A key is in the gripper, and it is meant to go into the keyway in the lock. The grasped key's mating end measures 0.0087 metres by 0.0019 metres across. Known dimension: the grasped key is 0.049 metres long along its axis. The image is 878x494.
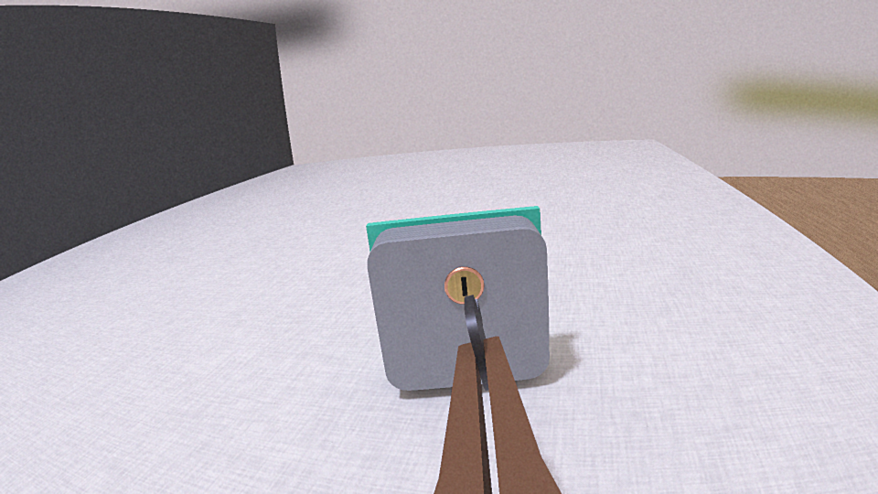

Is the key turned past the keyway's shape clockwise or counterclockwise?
counterclockwise
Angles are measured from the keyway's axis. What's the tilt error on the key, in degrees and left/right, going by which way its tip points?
2° right
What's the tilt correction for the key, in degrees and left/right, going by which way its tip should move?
2° left
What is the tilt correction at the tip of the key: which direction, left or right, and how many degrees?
Left, 2°
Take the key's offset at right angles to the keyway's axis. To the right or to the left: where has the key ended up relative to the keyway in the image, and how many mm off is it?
To the right, 3.9 mm
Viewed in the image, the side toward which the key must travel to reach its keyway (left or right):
Left
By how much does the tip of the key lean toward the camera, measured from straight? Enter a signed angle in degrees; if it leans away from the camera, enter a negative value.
-5°
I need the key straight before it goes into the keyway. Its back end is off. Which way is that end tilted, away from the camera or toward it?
Toward the camera.
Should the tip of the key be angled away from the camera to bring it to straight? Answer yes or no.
no
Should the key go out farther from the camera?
Yes
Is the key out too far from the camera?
No
